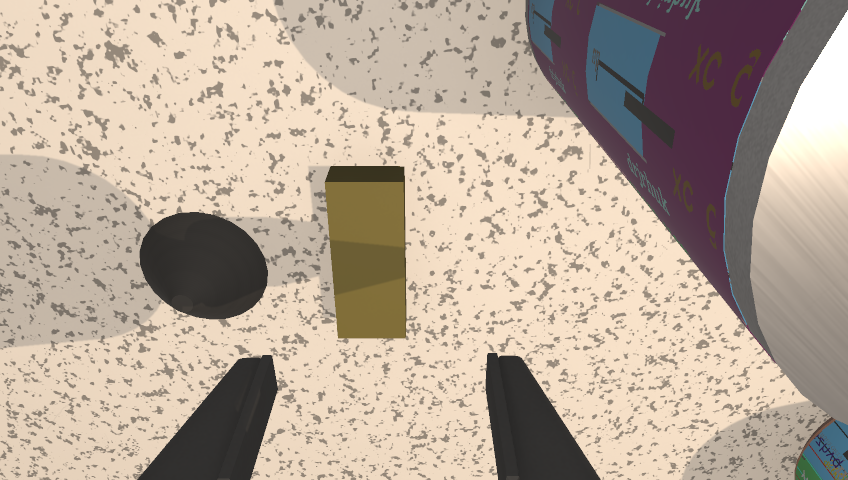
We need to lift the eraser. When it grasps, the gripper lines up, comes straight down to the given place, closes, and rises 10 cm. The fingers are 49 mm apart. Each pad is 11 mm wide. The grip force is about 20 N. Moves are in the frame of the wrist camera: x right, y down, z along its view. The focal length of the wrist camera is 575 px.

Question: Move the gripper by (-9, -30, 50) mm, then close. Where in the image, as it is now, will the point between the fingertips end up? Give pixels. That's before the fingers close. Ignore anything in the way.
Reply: (364, 239)

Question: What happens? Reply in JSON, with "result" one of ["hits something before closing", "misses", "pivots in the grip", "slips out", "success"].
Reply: {"result": "success"}
